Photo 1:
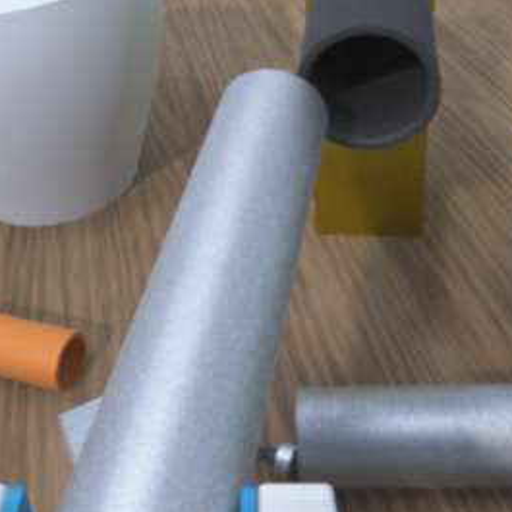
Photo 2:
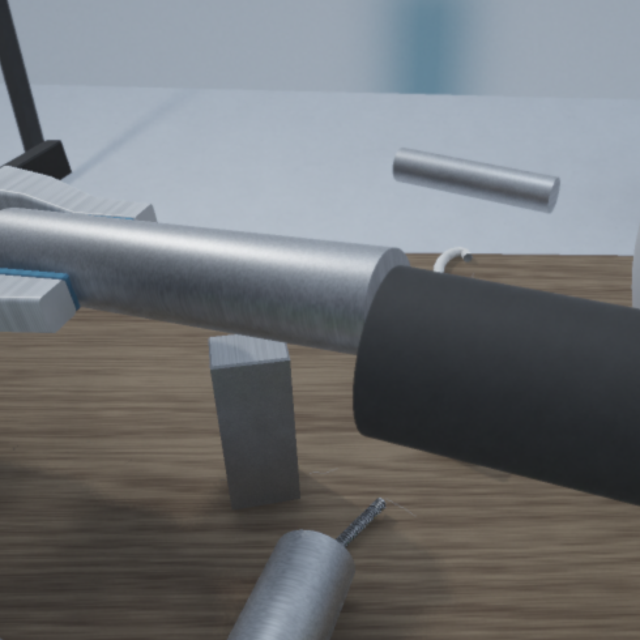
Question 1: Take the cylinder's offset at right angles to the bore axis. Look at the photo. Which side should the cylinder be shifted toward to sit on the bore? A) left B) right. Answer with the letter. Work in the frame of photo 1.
B

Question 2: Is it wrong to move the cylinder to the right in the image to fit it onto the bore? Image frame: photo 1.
No

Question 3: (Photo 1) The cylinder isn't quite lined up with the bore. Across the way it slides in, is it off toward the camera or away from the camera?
away

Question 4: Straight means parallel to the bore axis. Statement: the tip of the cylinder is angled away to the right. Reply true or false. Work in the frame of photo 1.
true

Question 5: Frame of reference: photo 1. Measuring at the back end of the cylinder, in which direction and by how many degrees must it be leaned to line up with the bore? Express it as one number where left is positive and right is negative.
-4°

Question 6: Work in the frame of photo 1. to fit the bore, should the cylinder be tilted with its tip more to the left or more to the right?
left

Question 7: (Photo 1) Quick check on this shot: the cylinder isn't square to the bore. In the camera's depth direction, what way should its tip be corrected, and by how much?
Away from the camera, 7°
